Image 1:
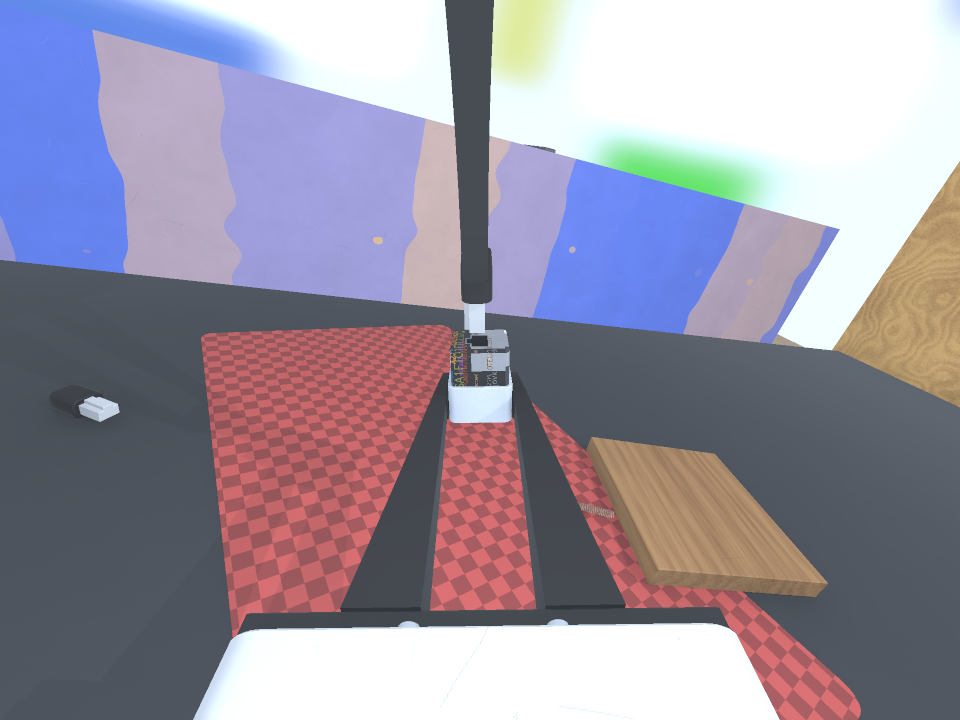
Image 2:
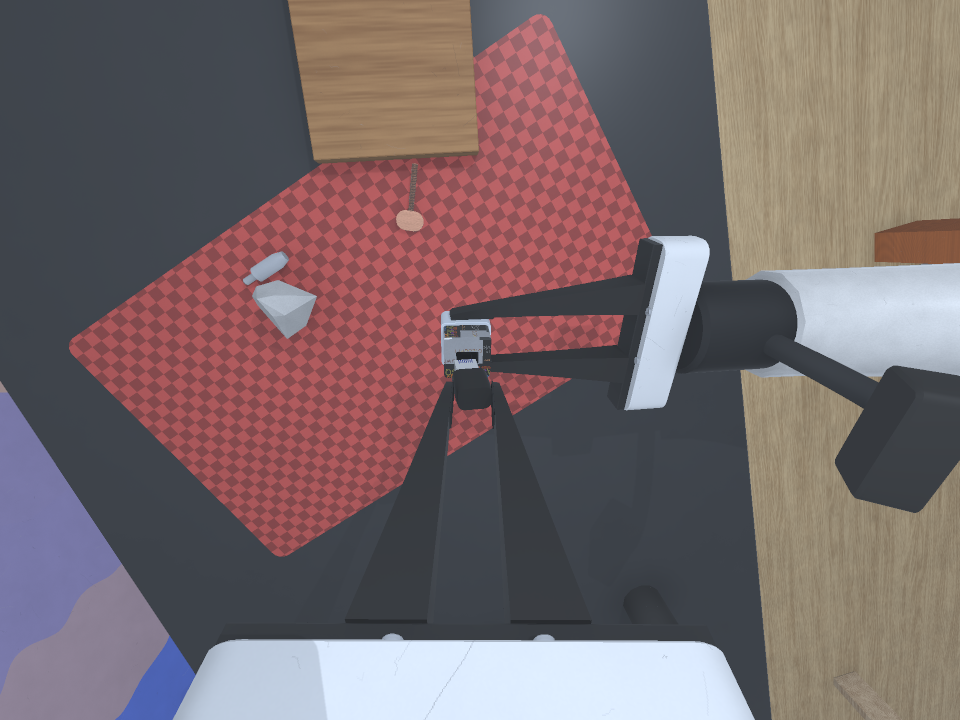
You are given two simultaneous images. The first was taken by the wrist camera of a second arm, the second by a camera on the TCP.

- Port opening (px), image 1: (479, 340)
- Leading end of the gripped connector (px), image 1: (477, 327)
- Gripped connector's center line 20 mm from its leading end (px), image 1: (476, 285)
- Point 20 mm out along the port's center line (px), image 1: (479, 297)
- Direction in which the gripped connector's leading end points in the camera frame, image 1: [0.01, 0.85, 0.53]
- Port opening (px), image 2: (467, 357)
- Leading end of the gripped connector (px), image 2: (464, 364)
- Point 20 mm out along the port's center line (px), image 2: (469, 376)
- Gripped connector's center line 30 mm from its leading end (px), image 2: (473, 394)
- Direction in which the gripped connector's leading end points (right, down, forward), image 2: [-0.18, -0.47, 0.86]
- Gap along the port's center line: 5.8 mm
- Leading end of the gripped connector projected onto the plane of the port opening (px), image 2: (464, 359)
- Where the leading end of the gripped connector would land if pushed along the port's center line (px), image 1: (477, 339)
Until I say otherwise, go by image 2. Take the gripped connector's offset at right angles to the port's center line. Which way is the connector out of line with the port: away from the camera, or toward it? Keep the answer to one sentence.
It is out of line away from the camera.
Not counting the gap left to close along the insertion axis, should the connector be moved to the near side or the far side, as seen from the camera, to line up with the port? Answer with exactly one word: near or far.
near
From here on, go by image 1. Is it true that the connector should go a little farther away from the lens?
No
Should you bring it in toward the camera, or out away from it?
In toward the camera
